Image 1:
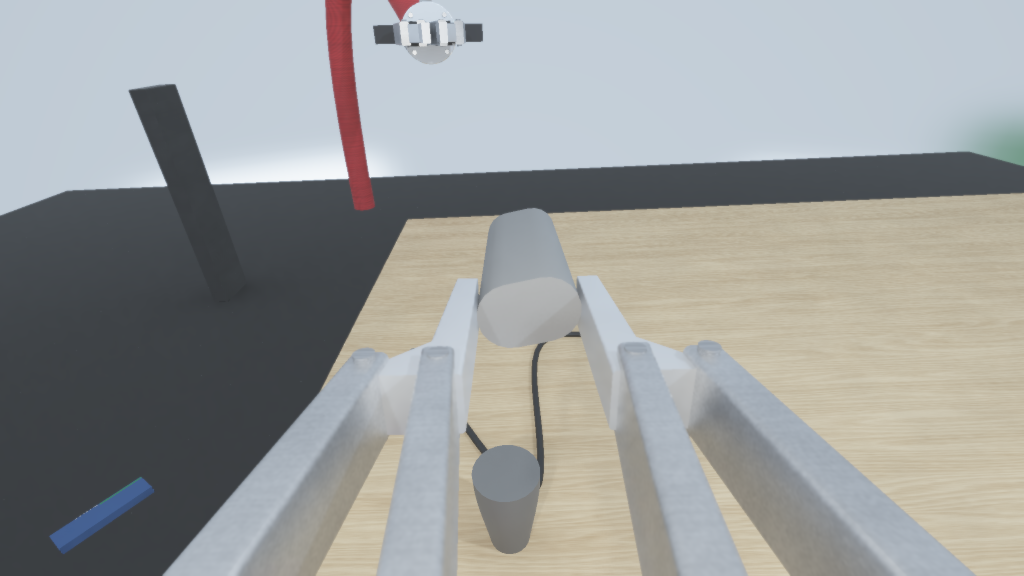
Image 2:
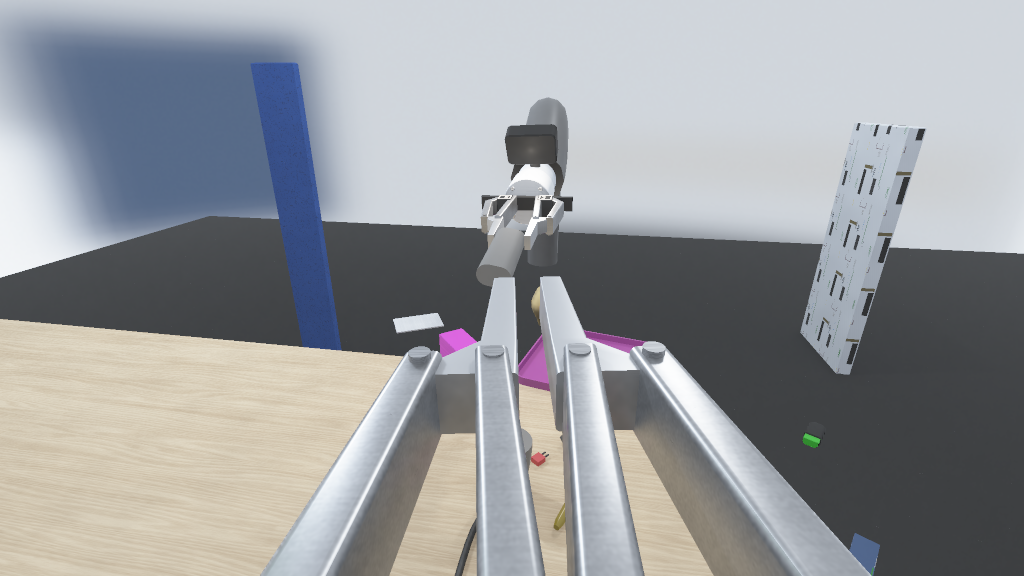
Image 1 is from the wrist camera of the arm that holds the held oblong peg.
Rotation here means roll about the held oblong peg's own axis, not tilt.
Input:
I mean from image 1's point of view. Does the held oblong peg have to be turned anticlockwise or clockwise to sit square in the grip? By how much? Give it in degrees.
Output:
11 degrees clockwise

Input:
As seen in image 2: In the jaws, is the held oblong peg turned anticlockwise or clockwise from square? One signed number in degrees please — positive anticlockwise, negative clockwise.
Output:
-11

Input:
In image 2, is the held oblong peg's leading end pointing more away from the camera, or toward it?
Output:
Toward

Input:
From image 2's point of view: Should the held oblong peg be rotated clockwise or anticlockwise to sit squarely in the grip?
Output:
Anticlockwise

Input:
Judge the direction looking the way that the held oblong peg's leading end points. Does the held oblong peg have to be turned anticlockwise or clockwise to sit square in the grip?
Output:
Clockwise
